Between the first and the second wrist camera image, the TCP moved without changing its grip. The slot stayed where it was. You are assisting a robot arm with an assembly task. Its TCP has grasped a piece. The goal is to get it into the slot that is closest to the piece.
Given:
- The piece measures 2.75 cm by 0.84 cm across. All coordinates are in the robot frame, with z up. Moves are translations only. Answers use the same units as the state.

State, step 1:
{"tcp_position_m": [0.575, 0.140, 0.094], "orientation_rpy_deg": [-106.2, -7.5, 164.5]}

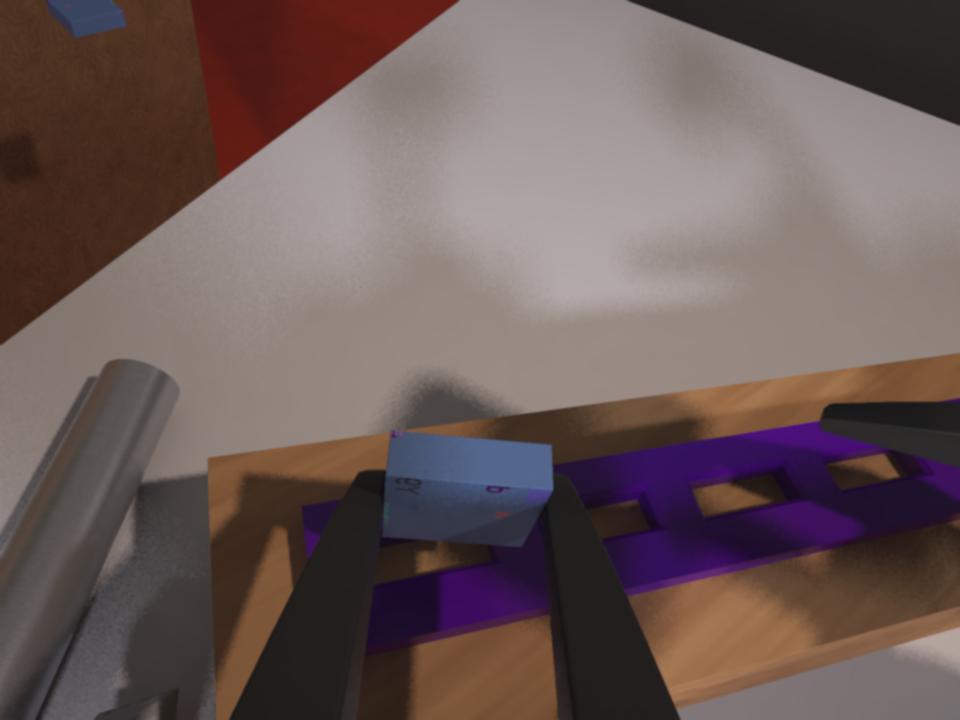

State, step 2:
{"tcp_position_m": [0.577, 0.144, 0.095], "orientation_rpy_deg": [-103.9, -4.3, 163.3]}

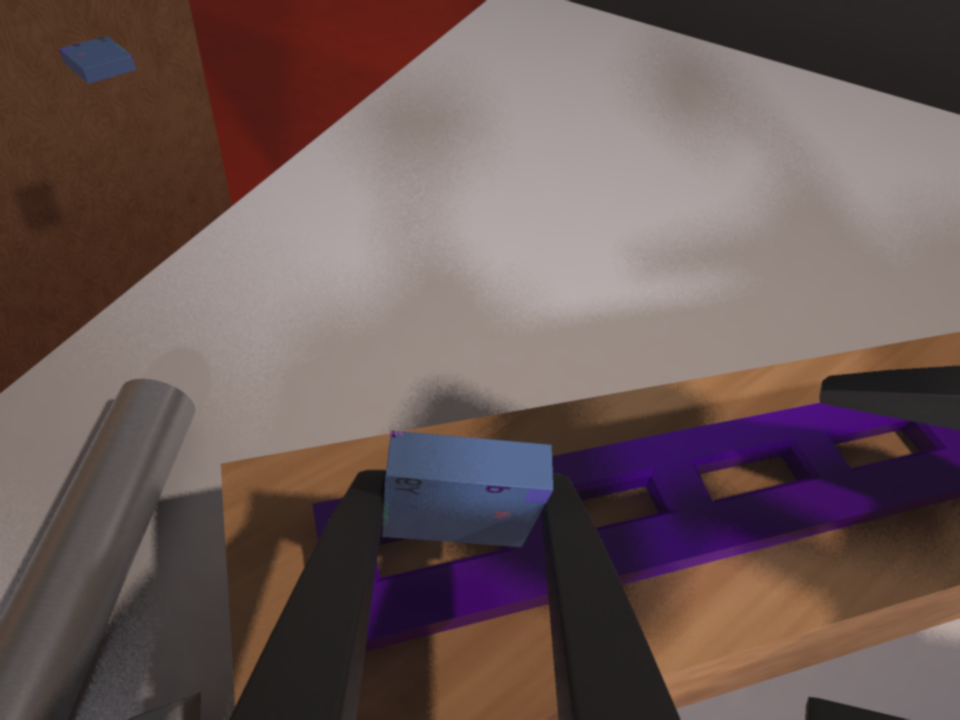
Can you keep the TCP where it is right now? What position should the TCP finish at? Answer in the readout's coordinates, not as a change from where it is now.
[0.577, 0.144, 0.095]

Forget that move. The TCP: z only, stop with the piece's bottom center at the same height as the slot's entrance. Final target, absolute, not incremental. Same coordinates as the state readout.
[0.577, 0.144, 0.077]
